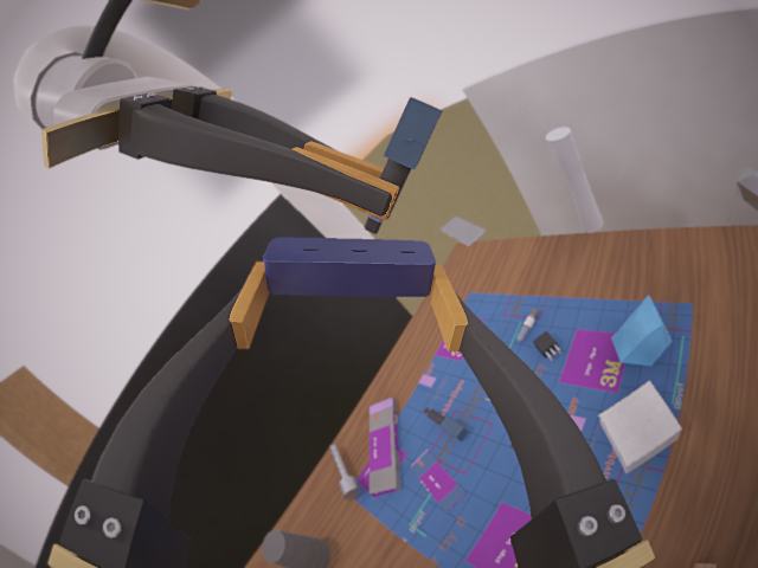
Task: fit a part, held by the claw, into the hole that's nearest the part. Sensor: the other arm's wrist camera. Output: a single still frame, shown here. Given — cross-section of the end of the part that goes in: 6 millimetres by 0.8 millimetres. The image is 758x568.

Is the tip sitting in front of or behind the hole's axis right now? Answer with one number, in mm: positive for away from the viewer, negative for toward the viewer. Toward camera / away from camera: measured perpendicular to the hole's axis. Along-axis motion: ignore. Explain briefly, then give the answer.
Tip at (369, 231), hole at (359, 251)
Gap along the axis ≈ 8.2 mm
Pushed straight in, it lands at (368, 249)
Its miss has a component of 1.7 px away from the viewer
Scale that way ≈ 1.15 px/mm
Offset = 1.7 / 1.15 = 1.5 mm
Final answer: +1.5

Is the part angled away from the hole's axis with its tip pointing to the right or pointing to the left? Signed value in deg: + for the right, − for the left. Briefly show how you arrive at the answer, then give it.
Tip at (369, 231)
50 mm back along its center line: (421, 115)
If it were straight, that would be at (378, 104)
The difference has a component of 43.9 px to the right
At about 2.87 px/mm, that's 43.9 / 2.87 = 15.3 mm
Its rear end leans asin(15.3 / 50) = 18° that way, so its tip points to the left
Final answer: -18

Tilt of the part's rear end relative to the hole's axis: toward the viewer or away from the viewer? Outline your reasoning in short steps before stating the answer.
If it were straight, the part would be seen about 65° from end-on
It's seen about 64° from end-on
Its rear end leans 65 - 64 = 1° toward the viewer, so its tip points away from the viewer
Final answer: Toward
